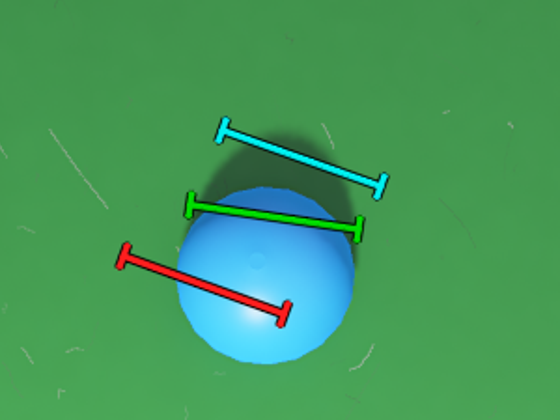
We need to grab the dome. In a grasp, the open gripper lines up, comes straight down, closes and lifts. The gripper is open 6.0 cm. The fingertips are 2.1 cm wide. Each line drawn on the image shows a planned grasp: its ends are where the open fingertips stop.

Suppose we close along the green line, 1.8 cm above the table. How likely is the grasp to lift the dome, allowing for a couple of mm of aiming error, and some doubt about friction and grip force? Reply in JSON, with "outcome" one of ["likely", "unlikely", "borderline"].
{"outcome": "unlikely"}
